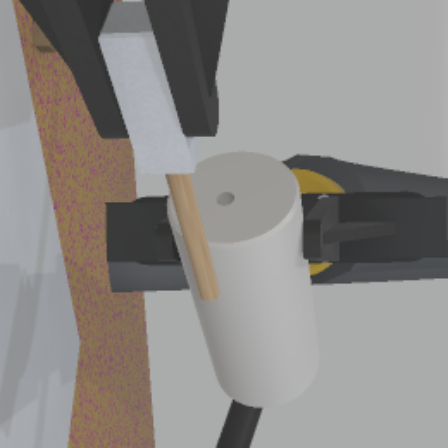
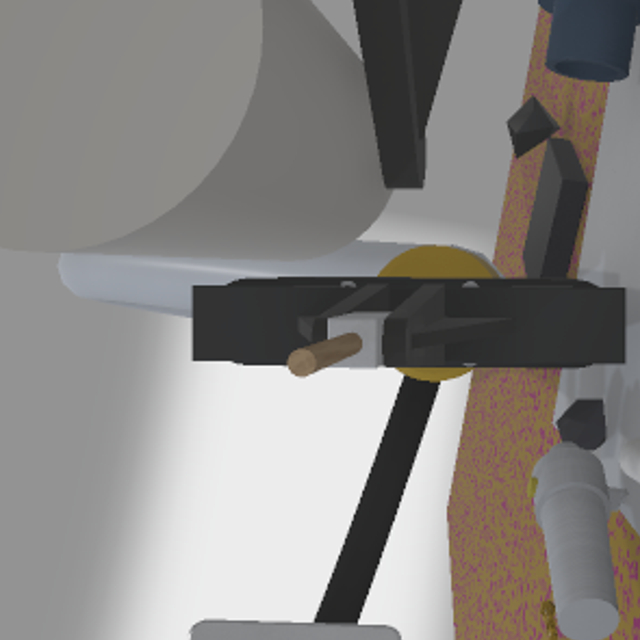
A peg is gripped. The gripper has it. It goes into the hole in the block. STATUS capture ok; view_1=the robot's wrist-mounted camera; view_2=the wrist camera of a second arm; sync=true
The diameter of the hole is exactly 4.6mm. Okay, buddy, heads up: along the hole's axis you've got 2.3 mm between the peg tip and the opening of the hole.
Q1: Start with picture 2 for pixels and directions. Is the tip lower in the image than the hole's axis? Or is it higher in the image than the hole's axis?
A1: Lower
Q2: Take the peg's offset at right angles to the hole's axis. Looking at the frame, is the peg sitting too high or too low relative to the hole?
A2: Too low
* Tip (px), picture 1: (209,293)
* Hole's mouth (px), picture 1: (225,198)
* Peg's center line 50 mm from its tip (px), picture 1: (161,116)
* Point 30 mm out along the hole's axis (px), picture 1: (204,103)
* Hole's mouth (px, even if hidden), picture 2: (303,158)
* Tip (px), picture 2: (301,363)
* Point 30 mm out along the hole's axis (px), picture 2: (342,177)
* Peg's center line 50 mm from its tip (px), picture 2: (360,340)
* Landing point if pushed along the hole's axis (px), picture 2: (298,364)
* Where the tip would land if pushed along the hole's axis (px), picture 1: (211,299)
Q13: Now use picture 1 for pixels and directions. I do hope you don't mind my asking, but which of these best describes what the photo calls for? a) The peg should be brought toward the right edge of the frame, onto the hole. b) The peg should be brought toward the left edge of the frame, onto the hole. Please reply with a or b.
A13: a
